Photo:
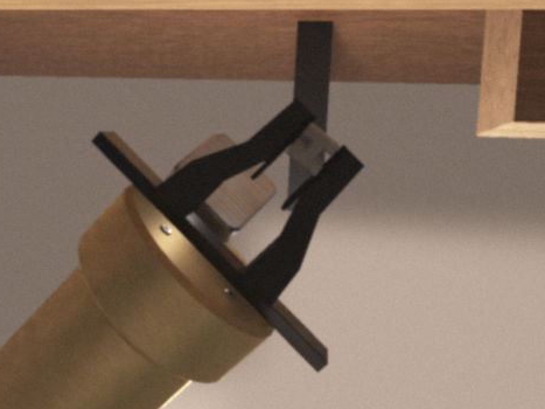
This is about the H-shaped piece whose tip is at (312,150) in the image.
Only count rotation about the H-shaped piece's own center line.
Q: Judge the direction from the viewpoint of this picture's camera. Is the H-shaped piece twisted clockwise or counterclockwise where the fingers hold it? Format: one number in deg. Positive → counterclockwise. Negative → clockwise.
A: 5
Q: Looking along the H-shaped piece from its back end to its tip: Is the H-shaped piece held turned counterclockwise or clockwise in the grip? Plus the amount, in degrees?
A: 5° clockwise
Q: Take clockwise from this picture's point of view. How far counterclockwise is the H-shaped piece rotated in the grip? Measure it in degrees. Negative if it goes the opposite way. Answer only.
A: 5
